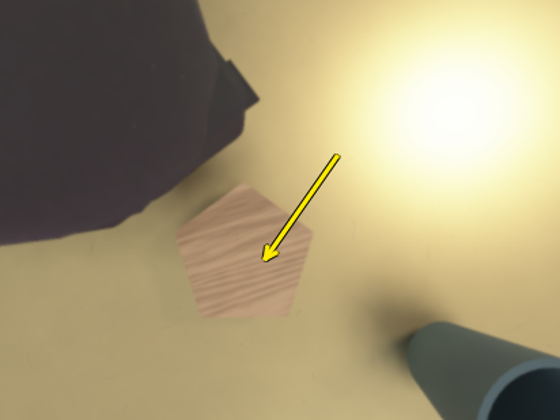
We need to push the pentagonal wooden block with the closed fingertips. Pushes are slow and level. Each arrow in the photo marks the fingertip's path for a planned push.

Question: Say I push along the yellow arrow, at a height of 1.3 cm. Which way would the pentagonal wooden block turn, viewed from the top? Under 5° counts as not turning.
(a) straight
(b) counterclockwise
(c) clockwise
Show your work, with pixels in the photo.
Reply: The push goes from (337, 156) to (265, 258).
In the photo, it goes mostly down.
The center of mass is at (243, 252).
The push's line passes right of the center of mass.
Pushing down, right of the center of mass, turns it clockwise.
Answer: c
